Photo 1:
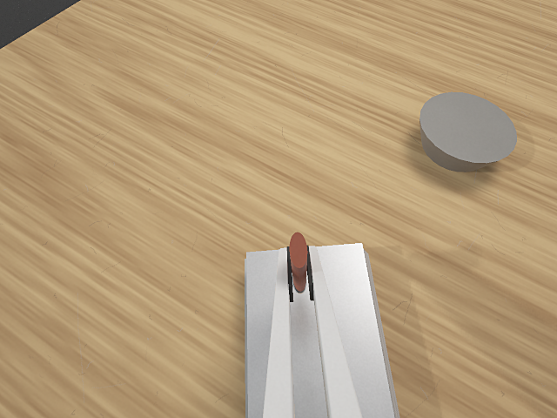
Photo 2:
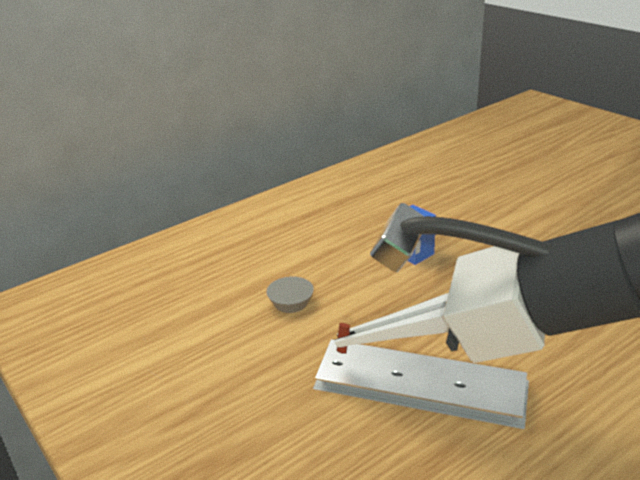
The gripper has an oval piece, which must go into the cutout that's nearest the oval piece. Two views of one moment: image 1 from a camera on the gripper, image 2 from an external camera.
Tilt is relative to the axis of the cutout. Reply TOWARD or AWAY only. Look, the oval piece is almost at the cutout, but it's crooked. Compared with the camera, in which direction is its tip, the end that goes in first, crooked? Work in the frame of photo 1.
AWAY
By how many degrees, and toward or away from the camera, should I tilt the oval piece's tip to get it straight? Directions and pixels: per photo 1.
8 degrees, toward the camera.
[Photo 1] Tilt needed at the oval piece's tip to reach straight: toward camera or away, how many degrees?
Toward, 8°
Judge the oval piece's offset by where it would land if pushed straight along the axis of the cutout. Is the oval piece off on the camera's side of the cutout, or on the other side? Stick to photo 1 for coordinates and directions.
the camera's side
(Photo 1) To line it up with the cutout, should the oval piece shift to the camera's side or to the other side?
the other side
